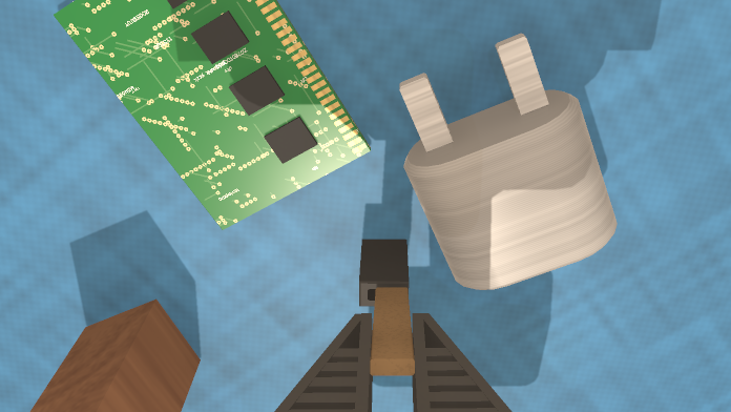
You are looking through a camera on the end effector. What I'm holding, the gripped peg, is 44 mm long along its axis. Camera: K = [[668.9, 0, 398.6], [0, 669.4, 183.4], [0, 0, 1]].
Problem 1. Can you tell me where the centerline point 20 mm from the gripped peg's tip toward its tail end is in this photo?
(392,321)
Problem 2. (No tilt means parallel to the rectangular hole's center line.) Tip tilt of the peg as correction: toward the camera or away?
As correction, the tip should be tilted 19° toward the camera.
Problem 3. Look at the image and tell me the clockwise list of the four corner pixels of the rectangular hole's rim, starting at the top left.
(367,289), (400,289), (400,300), (367,300)
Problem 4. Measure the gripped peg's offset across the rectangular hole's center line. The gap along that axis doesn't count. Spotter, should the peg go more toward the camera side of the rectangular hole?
No
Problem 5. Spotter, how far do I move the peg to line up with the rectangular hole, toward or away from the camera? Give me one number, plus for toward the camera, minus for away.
-1.8 mm
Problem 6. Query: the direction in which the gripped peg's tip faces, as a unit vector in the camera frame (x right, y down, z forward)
[-0.01, -0.12, 0.99]
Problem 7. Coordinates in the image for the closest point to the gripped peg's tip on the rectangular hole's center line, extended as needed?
(383,299)
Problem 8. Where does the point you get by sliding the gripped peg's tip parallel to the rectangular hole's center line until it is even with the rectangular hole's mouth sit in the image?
(391,288)
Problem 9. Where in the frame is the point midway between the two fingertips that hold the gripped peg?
(392,337)
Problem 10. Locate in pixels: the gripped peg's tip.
(391,293)
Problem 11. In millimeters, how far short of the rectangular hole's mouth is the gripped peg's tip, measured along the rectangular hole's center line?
2.0 mm
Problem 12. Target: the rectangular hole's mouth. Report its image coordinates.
(383,294)
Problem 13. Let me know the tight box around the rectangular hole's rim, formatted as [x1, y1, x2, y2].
[367, 289, 400, 300]
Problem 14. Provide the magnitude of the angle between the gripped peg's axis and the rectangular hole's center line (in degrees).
19
